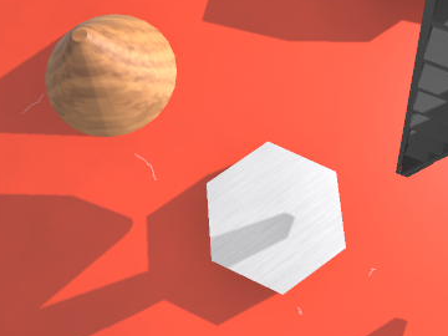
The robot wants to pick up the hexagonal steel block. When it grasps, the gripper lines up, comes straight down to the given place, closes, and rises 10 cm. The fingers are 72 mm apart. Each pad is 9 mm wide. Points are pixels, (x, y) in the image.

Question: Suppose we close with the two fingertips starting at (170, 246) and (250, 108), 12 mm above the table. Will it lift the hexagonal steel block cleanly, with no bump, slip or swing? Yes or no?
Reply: No
